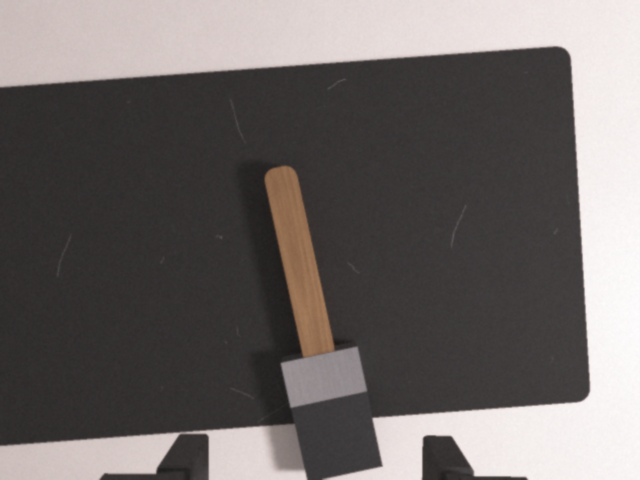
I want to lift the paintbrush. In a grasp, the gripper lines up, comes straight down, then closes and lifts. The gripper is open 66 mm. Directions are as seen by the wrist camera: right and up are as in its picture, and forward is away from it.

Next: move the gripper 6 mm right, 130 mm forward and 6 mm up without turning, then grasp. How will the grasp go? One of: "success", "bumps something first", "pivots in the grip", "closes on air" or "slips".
success

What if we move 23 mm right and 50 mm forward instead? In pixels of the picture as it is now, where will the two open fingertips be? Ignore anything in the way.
[292, 407] and [451, 408]

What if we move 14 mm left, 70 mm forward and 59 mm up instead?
[214, 262] and [359, 263]

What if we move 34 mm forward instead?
[229, 422] and [403, 424]
